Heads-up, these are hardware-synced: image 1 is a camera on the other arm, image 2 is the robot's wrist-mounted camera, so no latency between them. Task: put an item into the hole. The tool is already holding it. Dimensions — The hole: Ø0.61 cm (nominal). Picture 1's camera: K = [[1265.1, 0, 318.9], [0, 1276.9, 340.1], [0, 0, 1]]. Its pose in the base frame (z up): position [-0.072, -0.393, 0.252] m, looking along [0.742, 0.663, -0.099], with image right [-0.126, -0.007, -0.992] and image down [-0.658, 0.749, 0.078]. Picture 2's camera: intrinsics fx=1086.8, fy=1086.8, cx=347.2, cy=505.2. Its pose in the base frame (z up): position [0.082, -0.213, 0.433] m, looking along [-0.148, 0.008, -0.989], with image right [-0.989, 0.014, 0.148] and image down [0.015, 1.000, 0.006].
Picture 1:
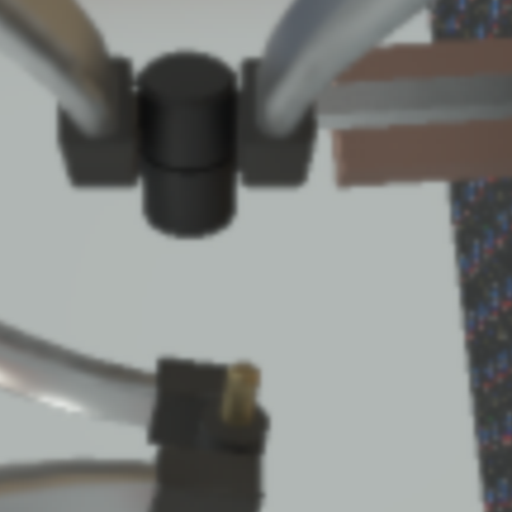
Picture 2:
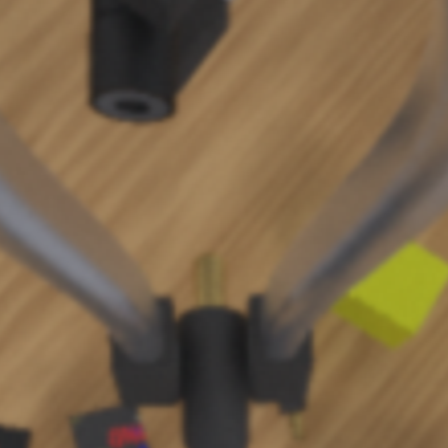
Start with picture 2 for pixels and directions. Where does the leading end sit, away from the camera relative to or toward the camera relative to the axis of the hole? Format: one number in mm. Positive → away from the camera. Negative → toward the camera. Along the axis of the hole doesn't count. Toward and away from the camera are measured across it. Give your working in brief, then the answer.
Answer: Picture 2: leading end at [208, 256], hole at [132, 106]
Picture 1: leading end at [245, 368], hole at [190, 209]
Let g be the gap along the axis, d the offset away from picture 2's camera, and s the offset to the right in picture 2
s ≈ 13.1 mm
In picture 2 it looks 23.2 mm out along the axis: 0.93 g + 0.37 d - 0.01 s = 23.2
In picture 1 it looks 8.4 mm across the axis (right is positive): 1.0 d + 0.06 s = 8.4
Solving: g = 22.1 mm, d = 7.6 mm
Final answer: 7.6

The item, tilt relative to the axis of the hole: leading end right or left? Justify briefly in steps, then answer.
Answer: Leading end at [208, 256]
30 mm back along its center line: [216, 425]
If it were straight, that would be at [206, 429]
The difference has a component of 9.0 px right
At about 5.94 px/mm, that's 9.0 / 5.94 = 1.5 mm
Its rear end leans asin(1.5 / 30) = 3° that way, so its leading end points left
Final answer: left

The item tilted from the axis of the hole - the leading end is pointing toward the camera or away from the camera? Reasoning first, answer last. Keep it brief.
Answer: If it were straight, the item would be seen about 75° from end-on
It's seen about 67° from end-on
Its rear end leans 75 - 67 = 8° toward the camera, so its leading end points away from the camera
Final answer: away
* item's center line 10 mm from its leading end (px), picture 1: [236, 414]
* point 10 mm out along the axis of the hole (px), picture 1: [191, 260]
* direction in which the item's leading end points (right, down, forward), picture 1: [0.18, -0.76, -0.62]
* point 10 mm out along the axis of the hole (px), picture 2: [131, 166]
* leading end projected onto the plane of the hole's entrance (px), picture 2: [211, 129]
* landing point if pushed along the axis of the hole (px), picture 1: [247, 261]
